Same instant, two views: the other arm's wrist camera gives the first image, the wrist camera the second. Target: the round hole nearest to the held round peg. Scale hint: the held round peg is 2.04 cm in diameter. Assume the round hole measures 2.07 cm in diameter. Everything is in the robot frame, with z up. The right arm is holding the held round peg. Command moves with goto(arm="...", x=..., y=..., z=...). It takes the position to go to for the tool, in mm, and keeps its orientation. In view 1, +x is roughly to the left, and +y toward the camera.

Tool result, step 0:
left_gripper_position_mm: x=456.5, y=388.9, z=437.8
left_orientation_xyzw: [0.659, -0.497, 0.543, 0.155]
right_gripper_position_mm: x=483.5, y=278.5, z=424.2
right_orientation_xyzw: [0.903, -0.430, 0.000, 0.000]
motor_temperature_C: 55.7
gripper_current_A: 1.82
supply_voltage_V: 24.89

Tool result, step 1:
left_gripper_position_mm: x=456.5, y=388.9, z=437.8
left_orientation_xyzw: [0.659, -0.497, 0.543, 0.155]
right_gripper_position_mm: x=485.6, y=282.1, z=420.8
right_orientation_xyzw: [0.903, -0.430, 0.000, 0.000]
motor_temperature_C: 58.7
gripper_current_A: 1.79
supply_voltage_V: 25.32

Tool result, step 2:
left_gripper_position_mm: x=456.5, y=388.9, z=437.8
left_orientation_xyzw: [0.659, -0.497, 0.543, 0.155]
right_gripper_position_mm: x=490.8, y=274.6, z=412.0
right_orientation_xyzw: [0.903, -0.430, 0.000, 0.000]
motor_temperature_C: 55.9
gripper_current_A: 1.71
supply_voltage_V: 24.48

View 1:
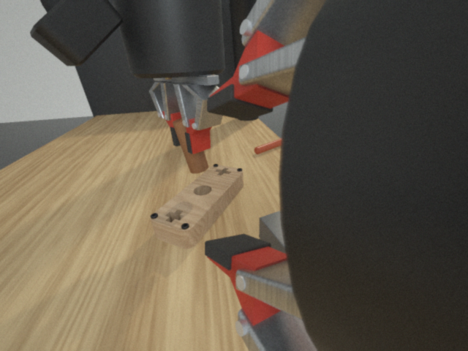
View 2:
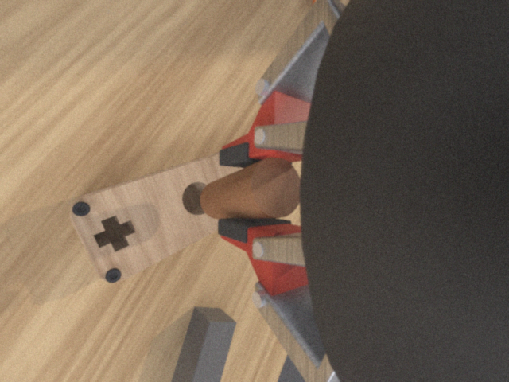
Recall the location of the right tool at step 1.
x=485.6, y=282.1, z=420.8
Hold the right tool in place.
goto(arm="right", x=490.8, y=274.6, z=412.0)
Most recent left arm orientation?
[0.659, -0.497, 0.543, 0.155]
